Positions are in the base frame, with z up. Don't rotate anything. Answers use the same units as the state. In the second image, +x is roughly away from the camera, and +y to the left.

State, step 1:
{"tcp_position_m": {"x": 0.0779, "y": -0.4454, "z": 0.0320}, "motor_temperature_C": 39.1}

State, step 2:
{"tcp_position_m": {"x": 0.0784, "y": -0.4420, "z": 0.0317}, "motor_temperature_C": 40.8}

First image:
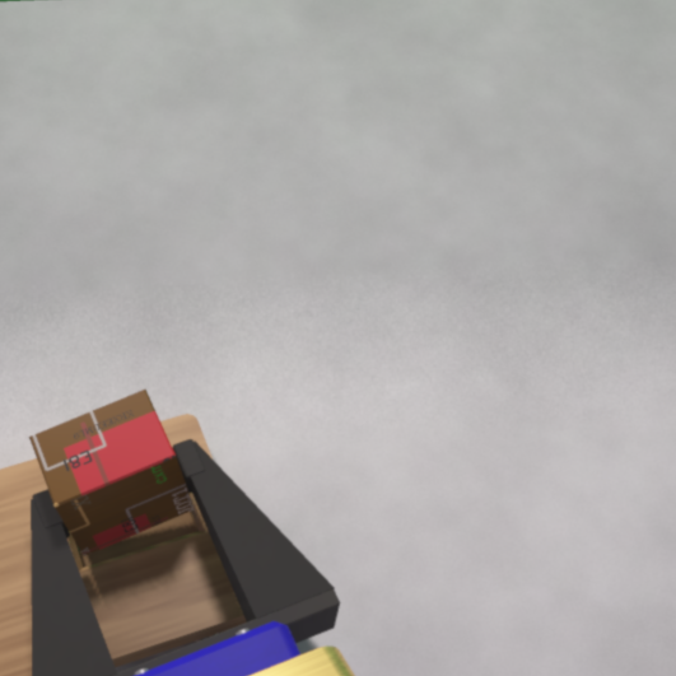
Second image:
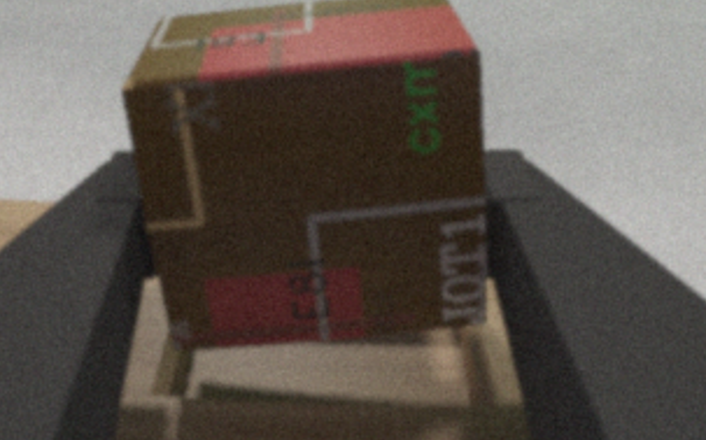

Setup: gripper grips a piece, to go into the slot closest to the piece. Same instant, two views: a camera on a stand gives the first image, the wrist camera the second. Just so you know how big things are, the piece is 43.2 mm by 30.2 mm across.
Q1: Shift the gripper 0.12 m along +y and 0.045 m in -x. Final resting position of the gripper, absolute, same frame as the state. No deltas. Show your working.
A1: Now at {"x": 0.0784, "y": -0.4420, "z": 0.0317}
Move by {"x": -0.0450, "y": 0.1200, "z": 0.0000}
x: 0.0784 - 0.0450 = 0.0334
y: -0.4420 + 0.1200 = -0.3220
z: 0.0317 + 0.0000 = 0.0317
Final answer: {"x": 0.0334, "y": -0.3220, "z": 0.0317}
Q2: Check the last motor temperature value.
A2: 40.8 C
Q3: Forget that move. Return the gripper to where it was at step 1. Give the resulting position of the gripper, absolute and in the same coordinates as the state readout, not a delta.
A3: {"x": 0.0779, "y": -0.4454, "z": 0.0320}
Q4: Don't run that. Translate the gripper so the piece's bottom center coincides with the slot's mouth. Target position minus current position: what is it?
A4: {"x": -0.0007, "y": 0.0000, "z": -0.0074}
